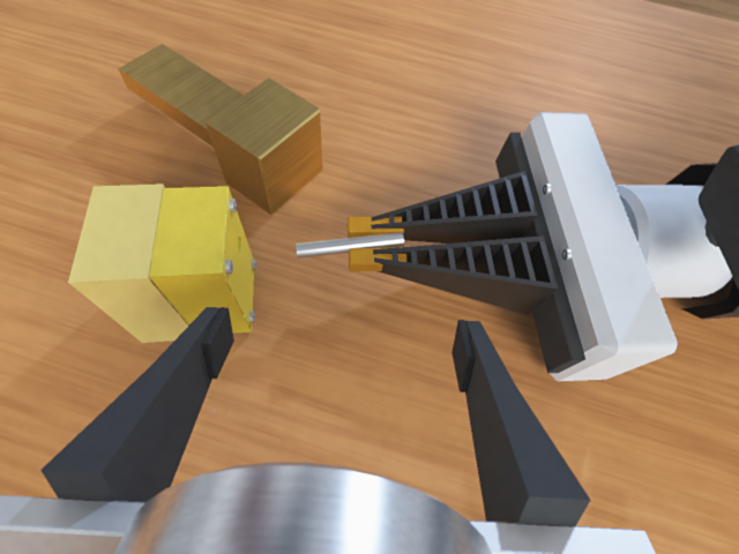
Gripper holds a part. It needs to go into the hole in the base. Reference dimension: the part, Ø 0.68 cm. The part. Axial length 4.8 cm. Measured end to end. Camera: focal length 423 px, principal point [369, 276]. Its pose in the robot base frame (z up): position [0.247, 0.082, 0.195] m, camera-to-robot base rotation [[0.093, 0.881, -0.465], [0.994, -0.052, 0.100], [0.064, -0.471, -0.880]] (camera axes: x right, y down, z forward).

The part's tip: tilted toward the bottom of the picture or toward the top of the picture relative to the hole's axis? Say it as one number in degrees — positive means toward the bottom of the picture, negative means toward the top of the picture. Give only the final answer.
3.3
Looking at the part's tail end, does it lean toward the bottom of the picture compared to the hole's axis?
no
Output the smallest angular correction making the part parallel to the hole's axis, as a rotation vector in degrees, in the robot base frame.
[-2, 0, -2]
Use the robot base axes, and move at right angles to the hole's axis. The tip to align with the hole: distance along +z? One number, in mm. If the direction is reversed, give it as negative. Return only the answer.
3.0
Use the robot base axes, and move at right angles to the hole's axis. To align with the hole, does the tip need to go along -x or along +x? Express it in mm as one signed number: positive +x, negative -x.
-2.5
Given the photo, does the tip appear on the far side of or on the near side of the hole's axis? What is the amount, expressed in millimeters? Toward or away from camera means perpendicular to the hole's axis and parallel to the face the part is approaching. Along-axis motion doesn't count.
Hard to tell from this view: probably between 2.0 mm to the near side and 9.0 mm to the far side. I'd look again from closer, or from another side.
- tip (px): [297, 250]
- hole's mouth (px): [240, 245]
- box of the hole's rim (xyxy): [238, 236, 241, 253]
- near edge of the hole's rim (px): [238, 245]
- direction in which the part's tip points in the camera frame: [-0.99, 0.11, -0.08]
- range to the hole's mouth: 19.3 cm
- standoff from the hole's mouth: 24.3 mm
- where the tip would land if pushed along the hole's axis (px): [241, 253]
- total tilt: 3.4 degrees
